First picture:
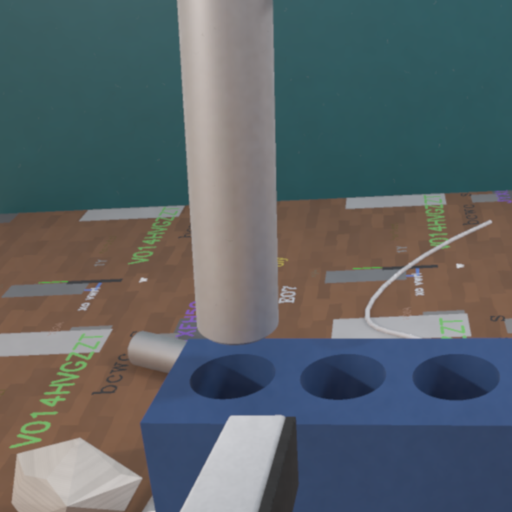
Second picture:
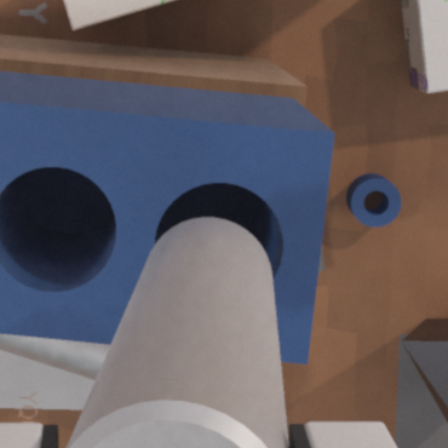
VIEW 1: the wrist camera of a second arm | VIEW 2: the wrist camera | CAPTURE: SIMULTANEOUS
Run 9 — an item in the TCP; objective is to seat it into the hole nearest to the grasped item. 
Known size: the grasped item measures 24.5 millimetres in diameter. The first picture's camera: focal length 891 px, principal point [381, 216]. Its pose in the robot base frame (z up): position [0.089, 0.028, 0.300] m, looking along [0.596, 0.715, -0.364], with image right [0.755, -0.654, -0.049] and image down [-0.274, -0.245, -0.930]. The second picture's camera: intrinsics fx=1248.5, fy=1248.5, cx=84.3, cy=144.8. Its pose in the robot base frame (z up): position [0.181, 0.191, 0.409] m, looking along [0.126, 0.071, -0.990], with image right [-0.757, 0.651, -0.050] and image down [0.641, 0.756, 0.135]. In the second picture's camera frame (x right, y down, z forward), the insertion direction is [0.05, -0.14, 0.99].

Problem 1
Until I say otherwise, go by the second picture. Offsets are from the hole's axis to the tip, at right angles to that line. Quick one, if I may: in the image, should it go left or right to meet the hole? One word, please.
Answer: right
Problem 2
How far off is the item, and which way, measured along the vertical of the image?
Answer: 3 mm toward the bottom
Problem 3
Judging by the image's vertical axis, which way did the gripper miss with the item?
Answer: Down
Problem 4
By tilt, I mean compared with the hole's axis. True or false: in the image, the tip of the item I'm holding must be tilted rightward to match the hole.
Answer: False
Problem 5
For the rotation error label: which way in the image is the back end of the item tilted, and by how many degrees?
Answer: Left, 4.6°
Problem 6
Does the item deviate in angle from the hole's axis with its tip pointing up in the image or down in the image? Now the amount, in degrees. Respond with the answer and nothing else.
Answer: 2.3° down
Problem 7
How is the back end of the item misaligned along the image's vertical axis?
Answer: Tilted up
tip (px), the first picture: [238, 326]
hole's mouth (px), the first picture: [232, 375]
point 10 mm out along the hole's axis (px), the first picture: [229, 347]
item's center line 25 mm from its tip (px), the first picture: [235, 252]
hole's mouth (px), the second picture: [218, 245]
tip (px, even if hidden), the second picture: [208, 278]
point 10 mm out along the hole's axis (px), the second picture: [221, 256]
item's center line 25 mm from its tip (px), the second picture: [203, 307]
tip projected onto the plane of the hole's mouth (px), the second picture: [204, 260]
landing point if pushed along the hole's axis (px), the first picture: [243, 369]
